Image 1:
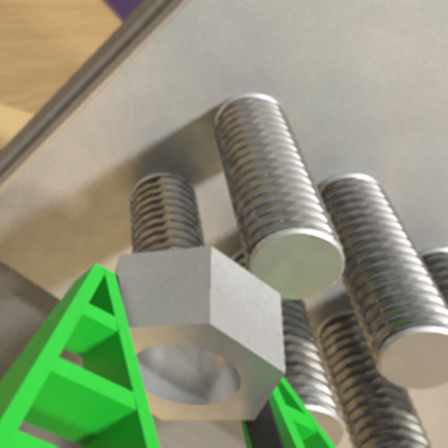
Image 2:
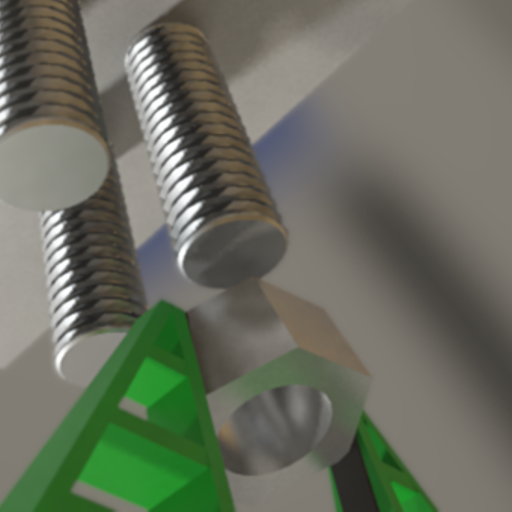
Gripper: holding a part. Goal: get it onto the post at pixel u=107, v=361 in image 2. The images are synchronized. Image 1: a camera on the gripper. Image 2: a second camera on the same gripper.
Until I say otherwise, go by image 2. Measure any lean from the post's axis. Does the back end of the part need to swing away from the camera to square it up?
Yes
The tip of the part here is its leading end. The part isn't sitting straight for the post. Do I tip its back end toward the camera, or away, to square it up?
Away
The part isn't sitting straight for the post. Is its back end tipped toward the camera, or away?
Toward
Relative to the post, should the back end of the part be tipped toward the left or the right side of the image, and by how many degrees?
Toward the left side, 9 degrees
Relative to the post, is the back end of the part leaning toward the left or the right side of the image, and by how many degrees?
Toward the right side, 9 degrees
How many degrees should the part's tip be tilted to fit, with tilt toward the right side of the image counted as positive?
9°
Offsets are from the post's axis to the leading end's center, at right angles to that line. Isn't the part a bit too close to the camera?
Yes
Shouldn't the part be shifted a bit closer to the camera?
No
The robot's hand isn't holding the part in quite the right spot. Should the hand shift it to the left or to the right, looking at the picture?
It should shift it to the left.
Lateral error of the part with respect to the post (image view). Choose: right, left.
Right
